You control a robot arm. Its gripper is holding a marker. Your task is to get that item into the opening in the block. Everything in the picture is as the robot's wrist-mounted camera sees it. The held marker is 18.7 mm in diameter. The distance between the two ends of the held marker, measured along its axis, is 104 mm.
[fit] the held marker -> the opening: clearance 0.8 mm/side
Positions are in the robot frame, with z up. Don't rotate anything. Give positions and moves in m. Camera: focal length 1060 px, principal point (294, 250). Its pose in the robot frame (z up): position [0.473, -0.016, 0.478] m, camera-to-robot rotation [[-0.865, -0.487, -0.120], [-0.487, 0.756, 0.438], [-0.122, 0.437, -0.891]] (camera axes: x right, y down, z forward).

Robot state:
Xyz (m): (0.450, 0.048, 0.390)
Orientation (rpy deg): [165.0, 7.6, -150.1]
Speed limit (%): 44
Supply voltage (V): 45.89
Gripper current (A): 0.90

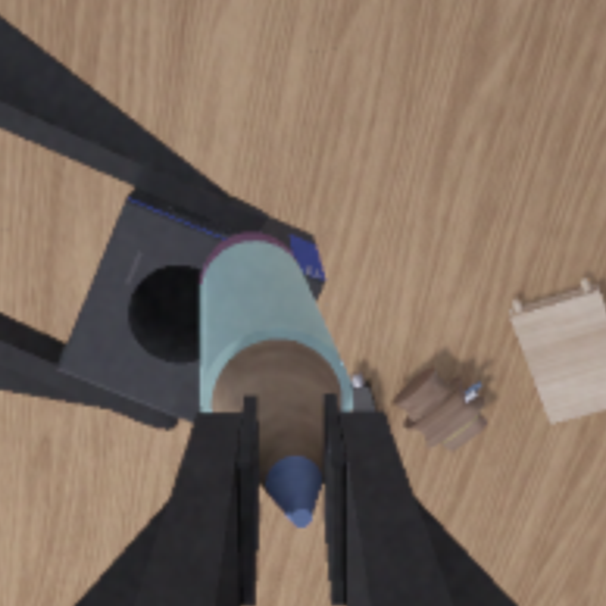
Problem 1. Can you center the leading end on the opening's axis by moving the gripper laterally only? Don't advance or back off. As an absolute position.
(0.458, 0.062, 0.395)
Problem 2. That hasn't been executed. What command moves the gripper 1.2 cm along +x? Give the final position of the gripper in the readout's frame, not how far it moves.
(0.462, 0.048, 0.390)
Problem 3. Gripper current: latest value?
0.90 A
